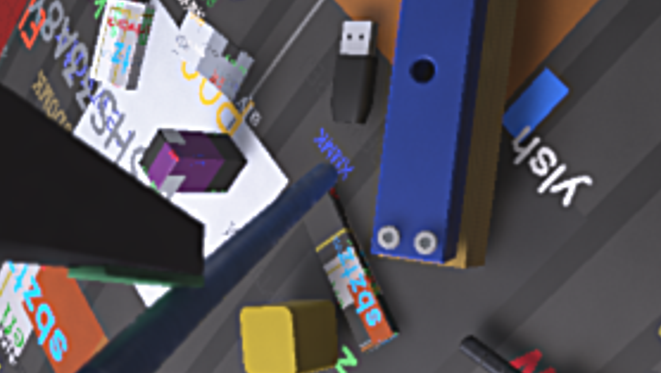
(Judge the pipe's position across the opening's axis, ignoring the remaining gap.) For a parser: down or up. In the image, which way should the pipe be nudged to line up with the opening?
up
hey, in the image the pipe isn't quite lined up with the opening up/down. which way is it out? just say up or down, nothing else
down
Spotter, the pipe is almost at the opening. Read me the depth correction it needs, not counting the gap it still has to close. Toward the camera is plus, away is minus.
+6.2 mm
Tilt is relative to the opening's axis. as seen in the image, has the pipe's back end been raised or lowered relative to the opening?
it's been lowered.
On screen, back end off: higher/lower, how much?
Lower, 9°
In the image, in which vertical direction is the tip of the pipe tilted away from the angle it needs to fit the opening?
Up
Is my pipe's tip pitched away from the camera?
Yes.
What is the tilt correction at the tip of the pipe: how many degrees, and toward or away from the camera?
10° toward the camera
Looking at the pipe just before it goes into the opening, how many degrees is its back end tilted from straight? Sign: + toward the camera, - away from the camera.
+10°
